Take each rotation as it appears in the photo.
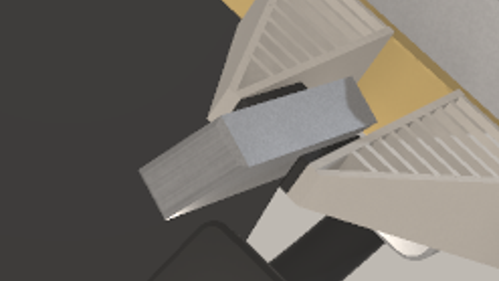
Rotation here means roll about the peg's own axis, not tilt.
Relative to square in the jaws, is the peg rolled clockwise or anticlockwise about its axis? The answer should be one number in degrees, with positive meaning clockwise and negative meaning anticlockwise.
20
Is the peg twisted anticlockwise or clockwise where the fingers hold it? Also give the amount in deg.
20° clockwise
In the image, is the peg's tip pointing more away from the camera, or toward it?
Toward
